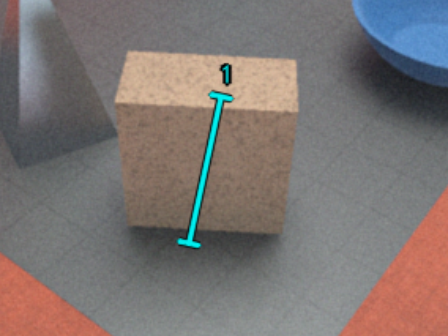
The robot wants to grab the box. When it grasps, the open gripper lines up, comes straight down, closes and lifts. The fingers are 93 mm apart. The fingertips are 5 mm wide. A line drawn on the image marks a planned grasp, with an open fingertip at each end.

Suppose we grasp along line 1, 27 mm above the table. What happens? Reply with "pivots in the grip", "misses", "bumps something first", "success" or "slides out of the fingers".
success
